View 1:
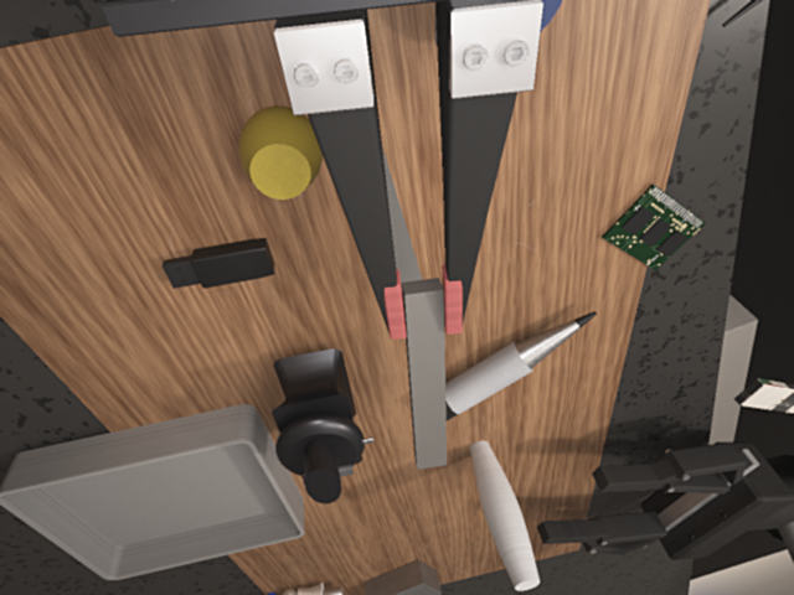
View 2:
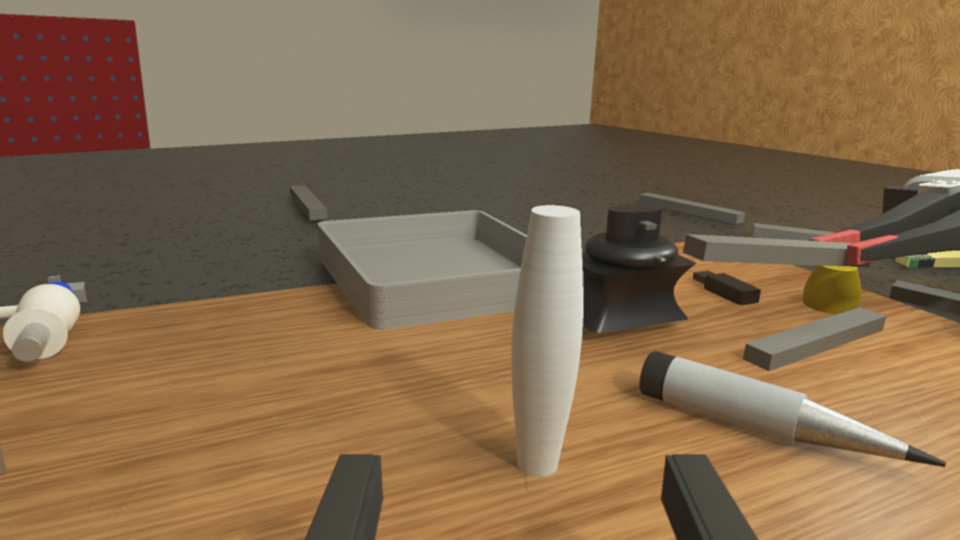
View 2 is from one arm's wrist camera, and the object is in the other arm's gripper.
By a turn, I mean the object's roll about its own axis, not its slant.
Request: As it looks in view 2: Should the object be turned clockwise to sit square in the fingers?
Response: No
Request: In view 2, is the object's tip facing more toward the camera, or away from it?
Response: Toward
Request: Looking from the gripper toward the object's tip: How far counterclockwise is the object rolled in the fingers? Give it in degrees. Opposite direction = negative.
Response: 6.2
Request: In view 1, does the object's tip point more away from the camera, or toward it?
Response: Away
